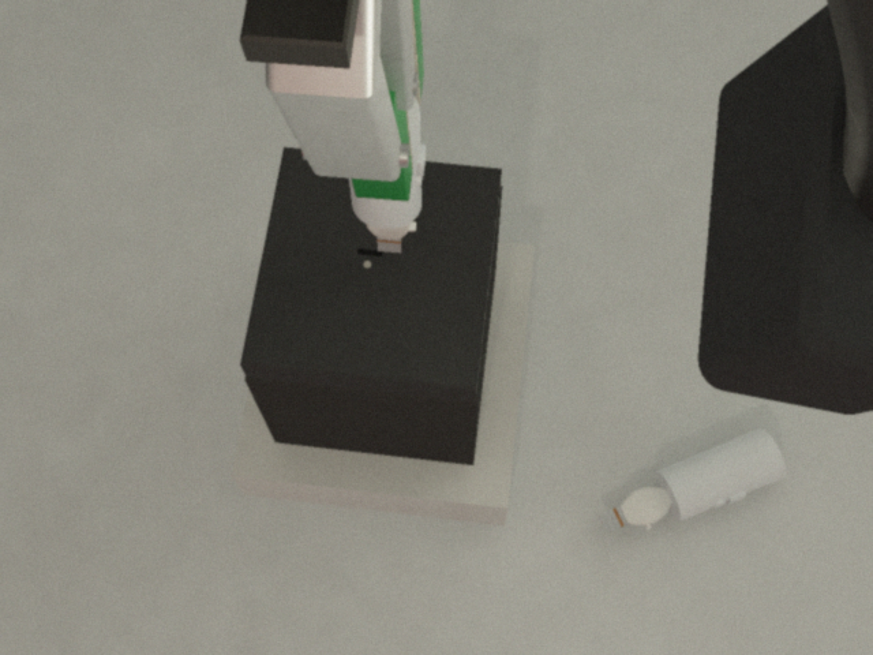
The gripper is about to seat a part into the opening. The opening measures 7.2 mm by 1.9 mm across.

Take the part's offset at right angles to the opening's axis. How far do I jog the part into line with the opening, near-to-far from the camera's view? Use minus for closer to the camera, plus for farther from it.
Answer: +1.1 mm

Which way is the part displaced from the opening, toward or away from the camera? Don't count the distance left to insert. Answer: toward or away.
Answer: toward

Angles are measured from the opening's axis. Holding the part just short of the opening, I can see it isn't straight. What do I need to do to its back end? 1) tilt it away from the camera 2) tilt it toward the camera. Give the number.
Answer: 2

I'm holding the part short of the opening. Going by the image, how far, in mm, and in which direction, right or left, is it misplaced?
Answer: 5.6 mm, right
